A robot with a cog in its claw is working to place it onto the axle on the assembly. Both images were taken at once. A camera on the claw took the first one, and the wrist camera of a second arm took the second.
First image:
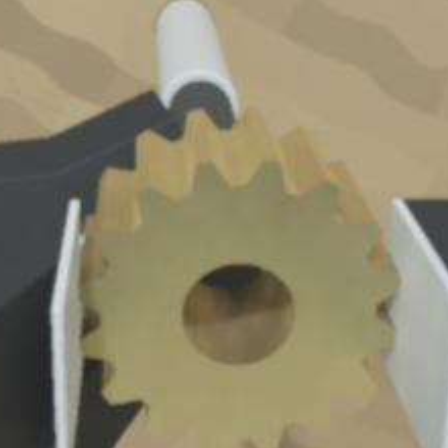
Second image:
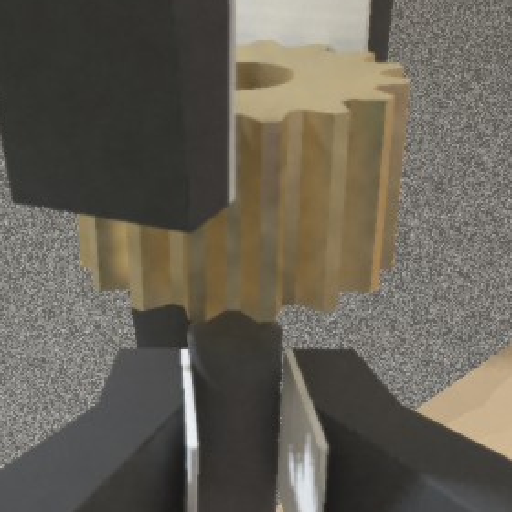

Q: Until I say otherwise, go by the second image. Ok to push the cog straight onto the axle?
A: Yes. It's lined up and straight, so push it straight on.
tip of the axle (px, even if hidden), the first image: [220, 220]
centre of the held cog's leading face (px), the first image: [225, 244]
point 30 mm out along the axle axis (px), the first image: [236, 307]
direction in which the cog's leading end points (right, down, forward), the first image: [-0.01, -0.37, 0.93]
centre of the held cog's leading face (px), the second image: [234, 252]
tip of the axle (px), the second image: [235, 320]
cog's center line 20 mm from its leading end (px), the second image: [236, 97]
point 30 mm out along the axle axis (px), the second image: [237, 96]
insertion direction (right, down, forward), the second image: [0.03, 0.86, 0.51]
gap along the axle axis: 10 mm
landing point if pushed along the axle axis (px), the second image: [234, 320]
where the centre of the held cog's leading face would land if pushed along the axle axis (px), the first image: [220, 219]

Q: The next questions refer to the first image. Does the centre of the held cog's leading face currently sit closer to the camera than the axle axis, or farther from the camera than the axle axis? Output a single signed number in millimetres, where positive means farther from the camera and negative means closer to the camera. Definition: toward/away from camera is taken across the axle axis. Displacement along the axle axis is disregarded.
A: 0

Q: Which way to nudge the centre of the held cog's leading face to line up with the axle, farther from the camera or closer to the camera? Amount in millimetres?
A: 0 mm
